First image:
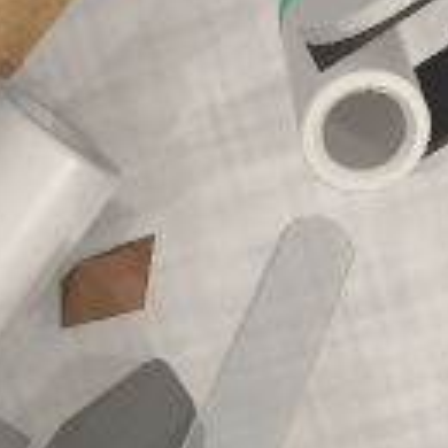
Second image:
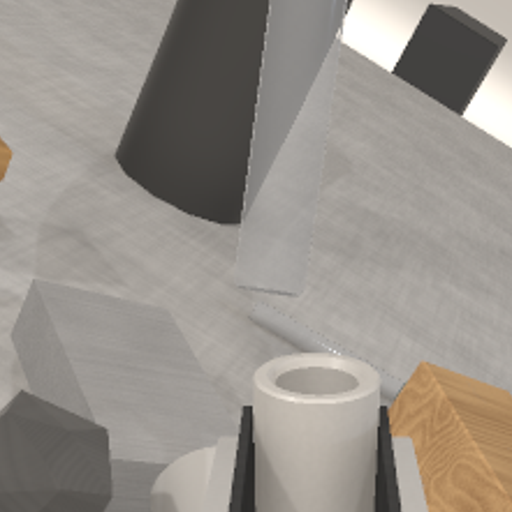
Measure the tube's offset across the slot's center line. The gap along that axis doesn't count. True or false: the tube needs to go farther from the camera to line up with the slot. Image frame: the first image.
False
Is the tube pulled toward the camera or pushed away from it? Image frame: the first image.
pushed
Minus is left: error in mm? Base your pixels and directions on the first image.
-9 mm
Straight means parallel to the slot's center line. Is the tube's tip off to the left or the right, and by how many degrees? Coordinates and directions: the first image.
The right, 16°
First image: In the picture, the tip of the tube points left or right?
right
